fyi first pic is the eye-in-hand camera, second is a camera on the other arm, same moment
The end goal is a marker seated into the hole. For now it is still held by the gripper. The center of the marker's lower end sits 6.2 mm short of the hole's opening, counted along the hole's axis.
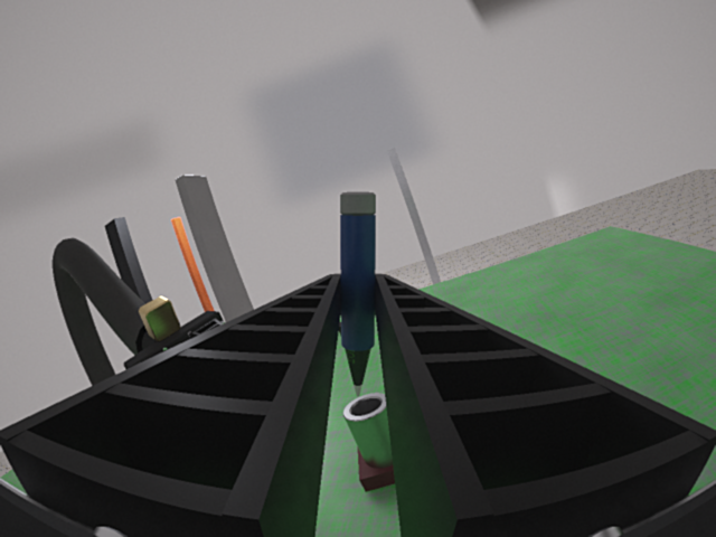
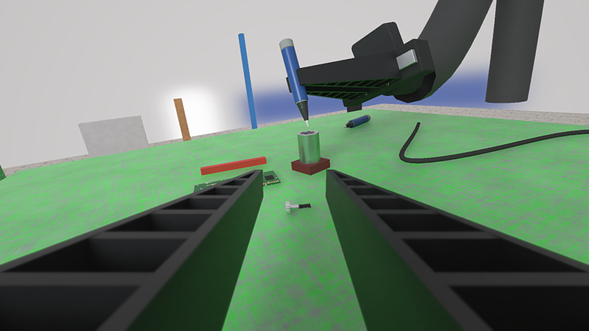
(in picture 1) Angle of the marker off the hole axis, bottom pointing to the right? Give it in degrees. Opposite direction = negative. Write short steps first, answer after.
Bottom at [357, 395]
50 mm back along its center line: [357, 289]
If it were straight, that would be at [317, 294]
The difference has a component of 39.0 px to the right
At about 2.43 px/mm, that's 39.0 / 2.43 = 16.0 mm
Its top leans asin(16.0 / 50) = 19° that way, so its bottom points to the left
Answer: -19
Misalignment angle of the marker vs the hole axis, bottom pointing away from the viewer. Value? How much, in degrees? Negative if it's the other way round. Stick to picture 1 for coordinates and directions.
+7
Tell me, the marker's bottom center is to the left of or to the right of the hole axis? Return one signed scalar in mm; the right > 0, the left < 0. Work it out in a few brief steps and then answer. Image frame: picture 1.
Bottom at [357, 395], hole at [365, 405]
Gap along the axis ≈ 6.2 mm
Pushed straight in, it lands at [362, 406]
Its miss has a component of 3.3 px to the left
Scale that way ≈ 2.17 px/mm
Offset = 3.3 / 2.17 = 1.5 mm
Answer: -1.5
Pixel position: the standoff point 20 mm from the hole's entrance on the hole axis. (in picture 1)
[350, 369]
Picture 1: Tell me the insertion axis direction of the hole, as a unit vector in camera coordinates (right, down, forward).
[0.34, 0.93, 0.13]
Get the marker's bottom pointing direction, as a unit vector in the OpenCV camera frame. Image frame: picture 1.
[0.00, 0.98, 0.19]
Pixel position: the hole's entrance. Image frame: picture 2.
[307, 132]
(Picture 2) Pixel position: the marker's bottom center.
[308, 126]
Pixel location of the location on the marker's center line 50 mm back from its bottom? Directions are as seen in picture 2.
[295, 78]
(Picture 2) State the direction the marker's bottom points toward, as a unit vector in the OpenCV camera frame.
[0.26, 0.97, 0.01]
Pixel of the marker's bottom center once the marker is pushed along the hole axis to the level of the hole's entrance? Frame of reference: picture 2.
[308, 132]
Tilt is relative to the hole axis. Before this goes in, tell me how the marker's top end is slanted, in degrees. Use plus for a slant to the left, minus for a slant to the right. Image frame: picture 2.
+10°
